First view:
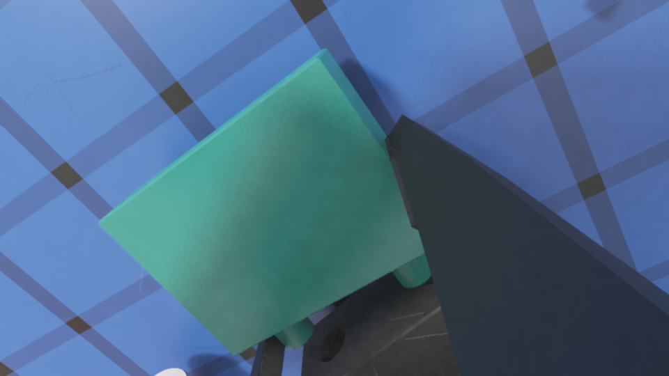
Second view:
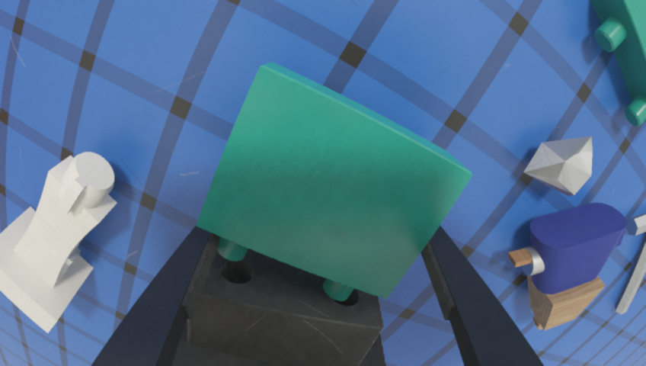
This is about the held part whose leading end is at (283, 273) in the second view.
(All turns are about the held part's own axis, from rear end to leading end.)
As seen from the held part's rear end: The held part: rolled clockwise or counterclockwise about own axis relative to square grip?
Counterclockwise
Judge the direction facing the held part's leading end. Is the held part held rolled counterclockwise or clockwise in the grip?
Clockwise
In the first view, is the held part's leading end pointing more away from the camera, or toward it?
Away
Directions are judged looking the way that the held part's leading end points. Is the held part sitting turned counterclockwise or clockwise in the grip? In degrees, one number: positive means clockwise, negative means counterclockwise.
-2
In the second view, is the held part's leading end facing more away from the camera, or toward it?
Away
